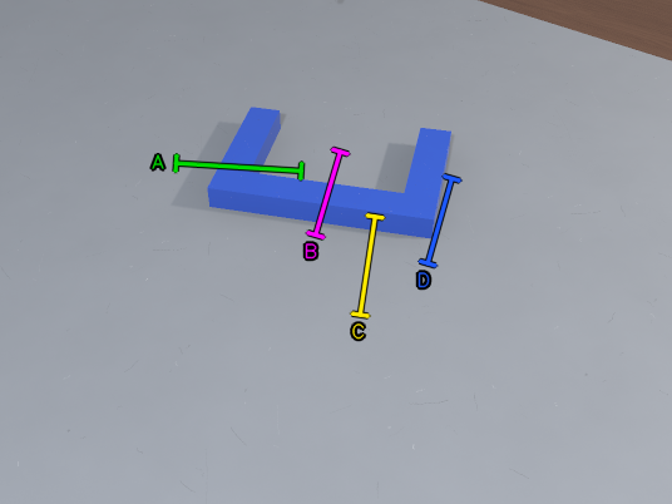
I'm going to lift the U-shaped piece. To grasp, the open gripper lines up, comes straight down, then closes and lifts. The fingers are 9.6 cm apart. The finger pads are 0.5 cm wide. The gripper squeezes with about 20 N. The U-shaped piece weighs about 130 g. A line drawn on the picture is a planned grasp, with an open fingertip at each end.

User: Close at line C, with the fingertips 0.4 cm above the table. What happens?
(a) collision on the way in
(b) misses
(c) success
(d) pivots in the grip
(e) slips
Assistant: a
